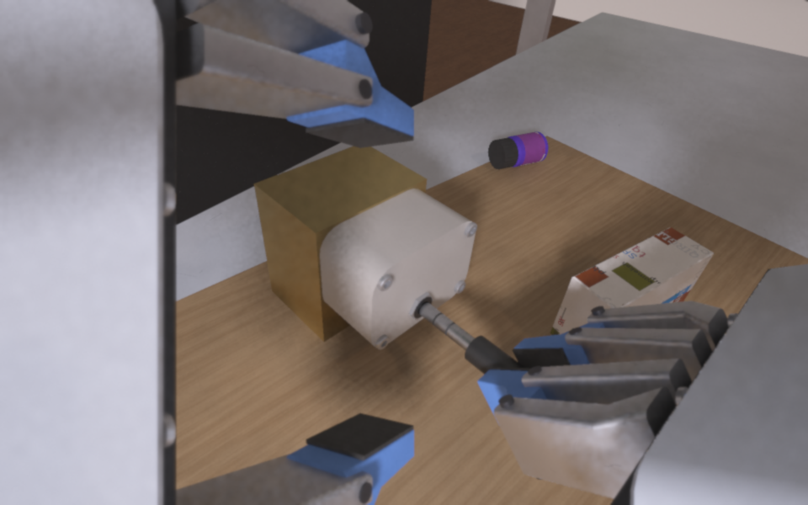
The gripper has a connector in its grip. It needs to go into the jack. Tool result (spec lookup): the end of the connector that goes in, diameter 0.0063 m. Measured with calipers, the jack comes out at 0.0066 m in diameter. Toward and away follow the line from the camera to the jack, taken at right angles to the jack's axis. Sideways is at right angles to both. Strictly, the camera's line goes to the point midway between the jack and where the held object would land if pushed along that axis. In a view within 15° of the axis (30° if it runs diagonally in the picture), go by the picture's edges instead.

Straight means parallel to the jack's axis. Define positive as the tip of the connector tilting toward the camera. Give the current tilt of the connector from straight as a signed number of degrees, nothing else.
-6.6
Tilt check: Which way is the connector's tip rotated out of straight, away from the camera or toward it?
The tip is rotated 6.6° away from the camera.
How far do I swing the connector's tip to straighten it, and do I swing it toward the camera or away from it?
6.6°, toward the camera
